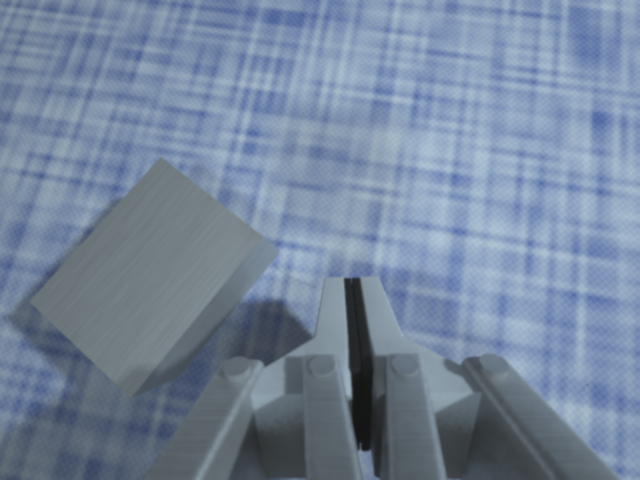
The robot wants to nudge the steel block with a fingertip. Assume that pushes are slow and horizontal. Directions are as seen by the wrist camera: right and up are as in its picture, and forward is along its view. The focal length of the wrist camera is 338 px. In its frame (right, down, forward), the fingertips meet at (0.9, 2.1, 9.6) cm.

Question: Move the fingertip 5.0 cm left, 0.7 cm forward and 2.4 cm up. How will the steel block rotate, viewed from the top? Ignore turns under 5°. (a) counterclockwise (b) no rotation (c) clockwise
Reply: a

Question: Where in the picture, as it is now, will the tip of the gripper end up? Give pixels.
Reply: (185, 230)

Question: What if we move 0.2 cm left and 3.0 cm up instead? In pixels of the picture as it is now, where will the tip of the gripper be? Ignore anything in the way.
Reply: (344, 207)

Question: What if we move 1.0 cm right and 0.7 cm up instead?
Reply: (387, 287)
